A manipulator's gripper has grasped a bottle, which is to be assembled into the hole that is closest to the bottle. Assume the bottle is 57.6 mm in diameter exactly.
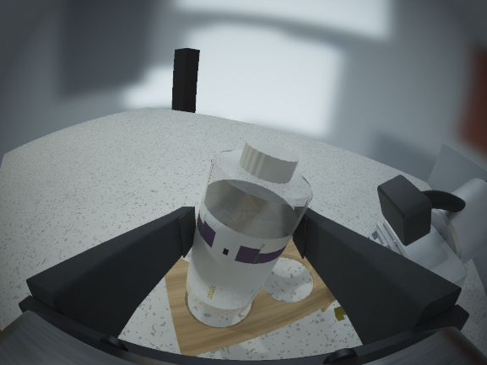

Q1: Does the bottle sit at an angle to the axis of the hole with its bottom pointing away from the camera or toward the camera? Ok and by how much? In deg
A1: Toward, 2°
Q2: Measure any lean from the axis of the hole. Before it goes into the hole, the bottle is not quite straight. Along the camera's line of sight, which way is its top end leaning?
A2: Away from the camera
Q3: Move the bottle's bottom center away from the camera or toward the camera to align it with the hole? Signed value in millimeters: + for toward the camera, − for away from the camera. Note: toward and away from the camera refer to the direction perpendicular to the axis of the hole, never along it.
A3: 1.4
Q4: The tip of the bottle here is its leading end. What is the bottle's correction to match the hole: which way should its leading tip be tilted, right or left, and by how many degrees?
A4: Right, 11 degrees
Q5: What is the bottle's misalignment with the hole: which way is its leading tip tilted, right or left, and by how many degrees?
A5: Left, 11 degrees
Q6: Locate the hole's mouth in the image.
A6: [219, 296]
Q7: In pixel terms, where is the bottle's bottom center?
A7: [219, 288]
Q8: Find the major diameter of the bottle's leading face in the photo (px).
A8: 63 px
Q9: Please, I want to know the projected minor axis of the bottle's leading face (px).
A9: 49 px
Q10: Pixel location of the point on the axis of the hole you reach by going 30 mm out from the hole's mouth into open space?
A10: [219, 279]
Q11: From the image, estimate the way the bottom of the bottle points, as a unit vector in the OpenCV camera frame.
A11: [-0.31, 0.83, 0.46]
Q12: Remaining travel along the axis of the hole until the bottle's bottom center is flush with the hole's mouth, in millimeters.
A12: 13.2 mm
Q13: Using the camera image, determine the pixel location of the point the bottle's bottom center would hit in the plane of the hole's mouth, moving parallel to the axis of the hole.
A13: [219, 295]
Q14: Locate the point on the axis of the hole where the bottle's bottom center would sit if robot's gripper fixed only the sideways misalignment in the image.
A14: [219, 289]
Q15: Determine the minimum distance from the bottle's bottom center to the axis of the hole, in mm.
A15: 1.4 mm
